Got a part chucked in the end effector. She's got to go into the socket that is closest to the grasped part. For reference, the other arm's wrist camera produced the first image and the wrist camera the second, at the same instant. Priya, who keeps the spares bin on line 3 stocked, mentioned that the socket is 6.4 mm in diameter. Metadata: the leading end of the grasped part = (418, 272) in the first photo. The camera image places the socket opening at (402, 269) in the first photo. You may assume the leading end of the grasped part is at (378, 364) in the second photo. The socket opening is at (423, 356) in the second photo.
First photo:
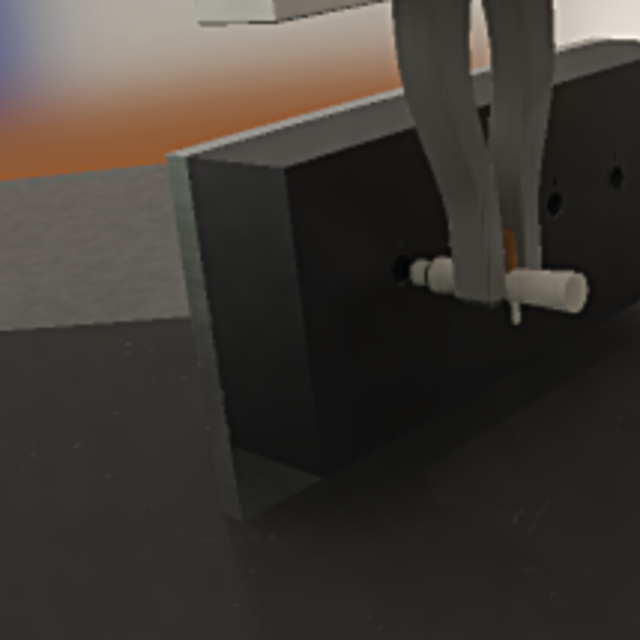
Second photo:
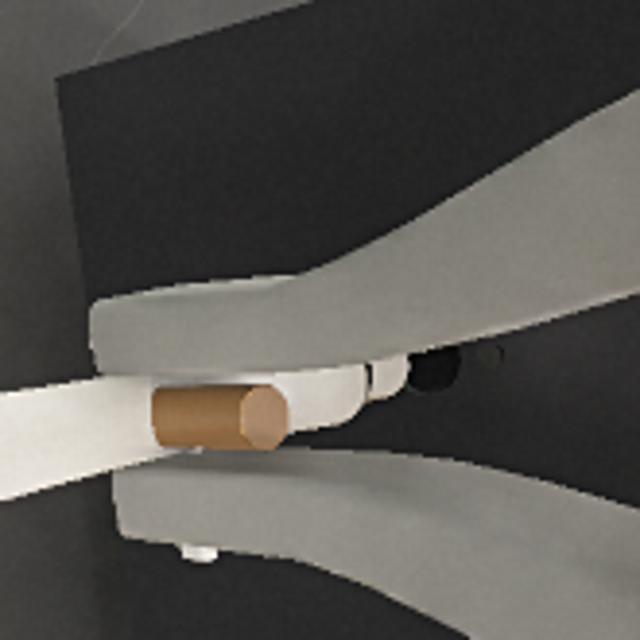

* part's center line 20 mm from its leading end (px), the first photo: (486, 281)
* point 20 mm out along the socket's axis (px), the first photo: (469, 281)
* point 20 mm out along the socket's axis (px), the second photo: (239, 397)
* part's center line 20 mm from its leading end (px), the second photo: (197, 403)
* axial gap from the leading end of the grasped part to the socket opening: 0.0052 m
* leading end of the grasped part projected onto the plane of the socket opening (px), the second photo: (424, 353)
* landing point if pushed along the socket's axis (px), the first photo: (401, 269)
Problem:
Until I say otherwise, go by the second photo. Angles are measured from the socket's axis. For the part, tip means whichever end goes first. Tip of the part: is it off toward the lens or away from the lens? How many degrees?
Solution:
Away from the lens, 2.6°
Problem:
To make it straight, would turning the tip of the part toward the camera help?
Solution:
Yes
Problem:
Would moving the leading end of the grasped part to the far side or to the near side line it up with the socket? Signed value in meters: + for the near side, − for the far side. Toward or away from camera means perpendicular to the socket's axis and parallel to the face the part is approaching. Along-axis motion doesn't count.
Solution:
-0.0002
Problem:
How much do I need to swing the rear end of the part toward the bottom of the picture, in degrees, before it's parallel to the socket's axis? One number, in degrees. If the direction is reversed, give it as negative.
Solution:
+0.1
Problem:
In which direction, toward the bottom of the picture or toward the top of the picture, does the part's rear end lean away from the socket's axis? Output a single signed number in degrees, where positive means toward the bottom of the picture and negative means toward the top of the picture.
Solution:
-0.1
